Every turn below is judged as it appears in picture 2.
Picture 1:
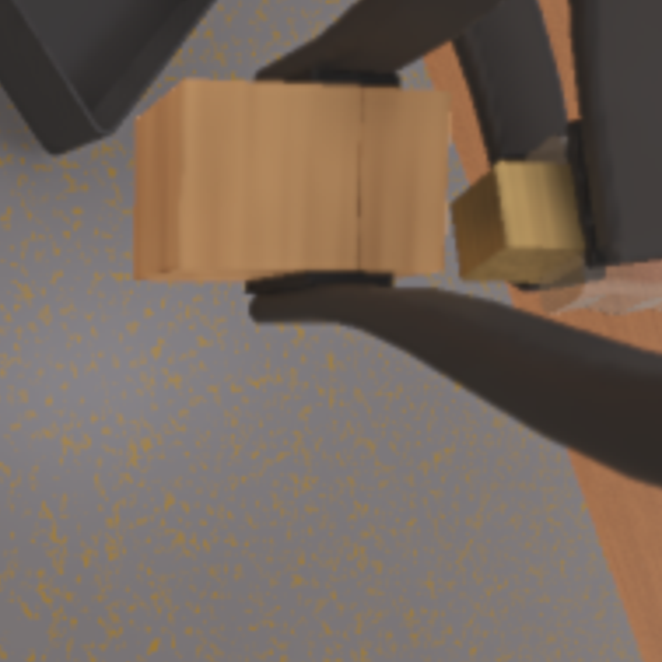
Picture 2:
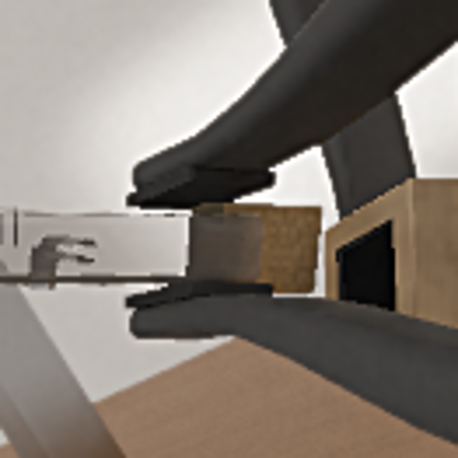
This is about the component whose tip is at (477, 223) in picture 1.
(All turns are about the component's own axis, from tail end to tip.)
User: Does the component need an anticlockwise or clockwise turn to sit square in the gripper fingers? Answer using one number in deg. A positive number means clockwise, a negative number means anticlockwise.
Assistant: -10
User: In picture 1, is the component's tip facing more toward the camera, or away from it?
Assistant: Toward
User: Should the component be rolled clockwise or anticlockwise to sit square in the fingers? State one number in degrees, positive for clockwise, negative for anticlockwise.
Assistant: -10
